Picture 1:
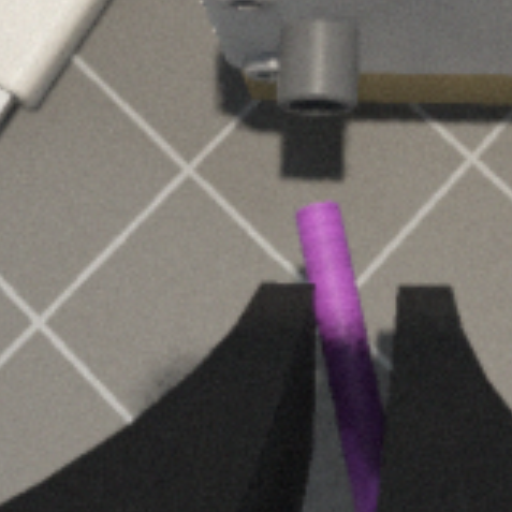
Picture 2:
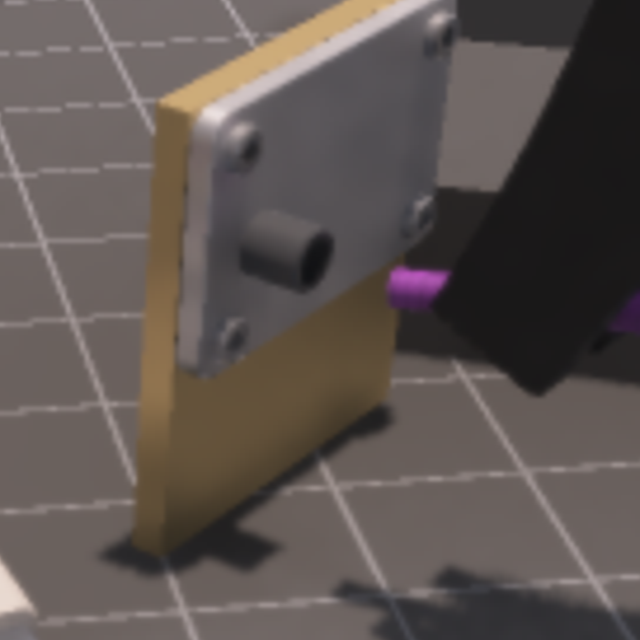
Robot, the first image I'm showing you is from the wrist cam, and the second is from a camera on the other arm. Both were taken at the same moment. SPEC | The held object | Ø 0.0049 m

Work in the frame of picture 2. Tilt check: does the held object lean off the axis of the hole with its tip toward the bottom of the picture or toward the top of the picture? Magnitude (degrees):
13 degrees down

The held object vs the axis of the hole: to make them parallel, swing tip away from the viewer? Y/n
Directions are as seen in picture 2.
Yes

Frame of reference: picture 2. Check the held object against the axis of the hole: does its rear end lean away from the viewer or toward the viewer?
Away

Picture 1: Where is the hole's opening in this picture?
(316, 107)

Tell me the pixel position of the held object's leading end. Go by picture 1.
(317, 210)

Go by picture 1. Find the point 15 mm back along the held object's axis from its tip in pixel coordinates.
(346, 349)

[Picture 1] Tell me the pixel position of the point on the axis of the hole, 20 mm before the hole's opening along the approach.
(309, 293)

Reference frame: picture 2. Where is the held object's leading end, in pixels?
(393, 288)

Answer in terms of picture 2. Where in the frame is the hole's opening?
(315, 261)

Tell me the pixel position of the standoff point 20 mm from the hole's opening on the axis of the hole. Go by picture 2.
(454, 307)

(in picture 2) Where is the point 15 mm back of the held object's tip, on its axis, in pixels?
(514, 300)

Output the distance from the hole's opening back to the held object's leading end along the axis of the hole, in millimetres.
11

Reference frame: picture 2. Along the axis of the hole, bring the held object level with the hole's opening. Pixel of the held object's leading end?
(317, 262)

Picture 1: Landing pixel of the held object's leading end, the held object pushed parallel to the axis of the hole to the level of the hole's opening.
(321, 108)

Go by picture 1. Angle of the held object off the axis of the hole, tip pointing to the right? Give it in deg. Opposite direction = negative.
-14

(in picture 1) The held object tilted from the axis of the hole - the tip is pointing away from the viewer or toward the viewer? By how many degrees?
7 degrees away

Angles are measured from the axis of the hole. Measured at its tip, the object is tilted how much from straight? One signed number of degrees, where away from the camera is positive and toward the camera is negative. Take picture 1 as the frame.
+7°
